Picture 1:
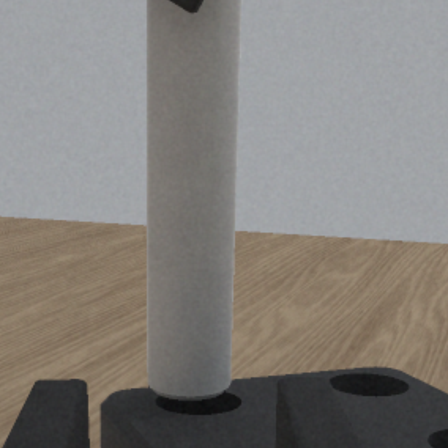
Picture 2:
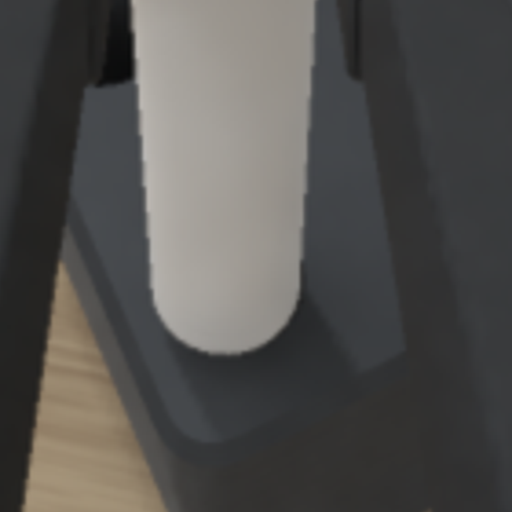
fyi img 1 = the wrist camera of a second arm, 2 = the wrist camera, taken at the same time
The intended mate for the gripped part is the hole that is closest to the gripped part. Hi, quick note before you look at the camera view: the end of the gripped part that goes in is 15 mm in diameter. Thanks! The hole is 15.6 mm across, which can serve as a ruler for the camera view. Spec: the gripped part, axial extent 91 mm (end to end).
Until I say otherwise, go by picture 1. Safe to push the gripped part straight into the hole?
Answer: No. Swing the gripped part's top 4 degrees to the far side, pivoting on its bottom. Shift the gripped part 2 mm right. Then push it straight in.

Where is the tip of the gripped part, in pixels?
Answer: (188, 386)

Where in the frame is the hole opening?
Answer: (198, 401)

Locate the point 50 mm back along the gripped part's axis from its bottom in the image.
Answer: (192, 100)

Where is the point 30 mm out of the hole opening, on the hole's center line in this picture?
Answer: (200, 235)

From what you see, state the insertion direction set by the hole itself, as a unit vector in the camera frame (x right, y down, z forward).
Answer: [-0.02, 0.97, 0.26]

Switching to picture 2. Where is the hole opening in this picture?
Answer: (230, 281)

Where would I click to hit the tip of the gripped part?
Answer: (226, 286)

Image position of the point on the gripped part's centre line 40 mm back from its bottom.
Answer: (224, 71)

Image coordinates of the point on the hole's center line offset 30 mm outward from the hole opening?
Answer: (206, 133)

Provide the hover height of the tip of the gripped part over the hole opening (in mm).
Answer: 3 mm

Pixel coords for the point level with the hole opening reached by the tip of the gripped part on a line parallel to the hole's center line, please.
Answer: (227, 298)

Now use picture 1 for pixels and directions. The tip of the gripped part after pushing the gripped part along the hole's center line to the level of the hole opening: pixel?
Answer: (188, 400)

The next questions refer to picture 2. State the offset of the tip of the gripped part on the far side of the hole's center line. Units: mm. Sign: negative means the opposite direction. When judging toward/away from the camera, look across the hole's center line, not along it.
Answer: -2

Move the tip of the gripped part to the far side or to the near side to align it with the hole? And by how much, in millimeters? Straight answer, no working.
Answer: far side, 2 mm
